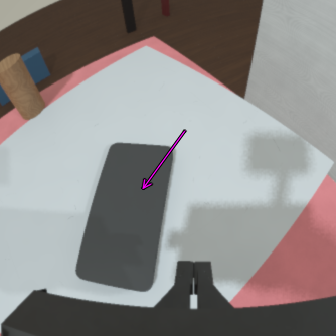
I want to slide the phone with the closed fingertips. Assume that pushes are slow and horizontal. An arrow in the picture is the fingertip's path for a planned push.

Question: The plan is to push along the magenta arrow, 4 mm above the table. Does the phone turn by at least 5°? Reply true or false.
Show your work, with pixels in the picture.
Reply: The push goes from (184, 130) to (143, 188).
In the picture, it goes mostly down.
The center of mass is at (126, 209).
The push's line passes through the center of mass.
Pushing down, through the center of mass, slides it with almost no turn.
Answer: false
